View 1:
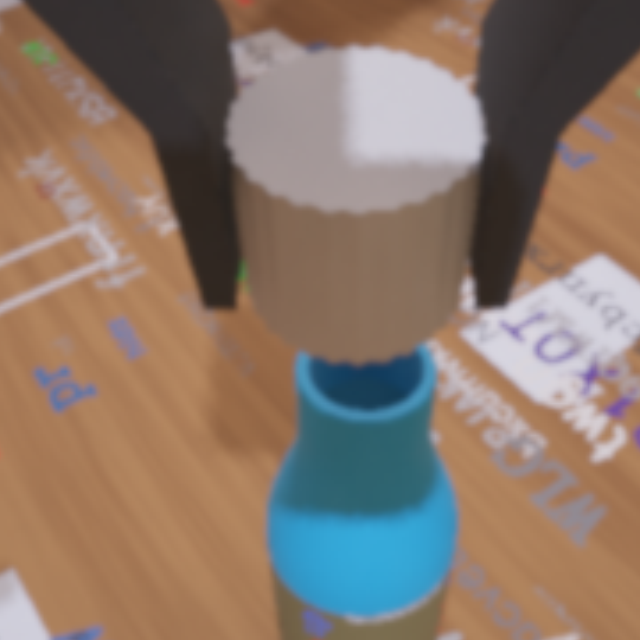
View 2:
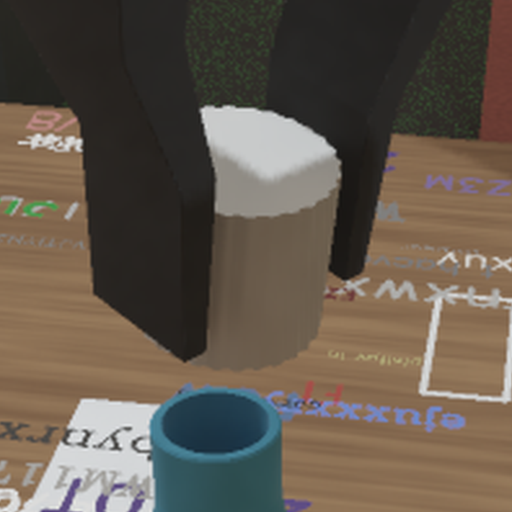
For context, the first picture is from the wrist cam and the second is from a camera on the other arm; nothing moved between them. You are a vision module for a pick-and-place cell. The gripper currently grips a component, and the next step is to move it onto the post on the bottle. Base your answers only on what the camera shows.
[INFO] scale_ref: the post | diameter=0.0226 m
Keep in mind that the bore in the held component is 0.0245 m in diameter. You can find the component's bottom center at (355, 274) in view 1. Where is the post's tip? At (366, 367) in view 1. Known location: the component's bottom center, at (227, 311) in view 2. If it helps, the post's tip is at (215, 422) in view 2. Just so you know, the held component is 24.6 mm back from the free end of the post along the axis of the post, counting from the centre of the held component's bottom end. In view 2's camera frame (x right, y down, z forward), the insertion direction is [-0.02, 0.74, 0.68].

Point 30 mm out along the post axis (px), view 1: (370, 214)
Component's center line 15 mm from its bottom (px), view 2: (234, 228)
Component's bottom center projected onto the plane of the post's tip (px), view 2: (231, 442)
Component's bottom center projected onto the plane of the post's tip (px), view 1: (353, 396)
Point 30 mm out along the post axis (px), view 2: (208, 262)
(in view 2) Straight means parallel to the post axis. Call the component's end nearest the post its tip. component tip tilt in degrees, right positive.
-5
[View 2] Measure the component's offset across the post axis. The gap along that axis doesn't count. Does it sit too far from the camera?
No.
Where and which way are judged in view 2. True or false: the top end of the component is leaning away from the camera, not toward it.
False
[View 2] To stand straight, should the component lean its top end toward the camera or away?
away
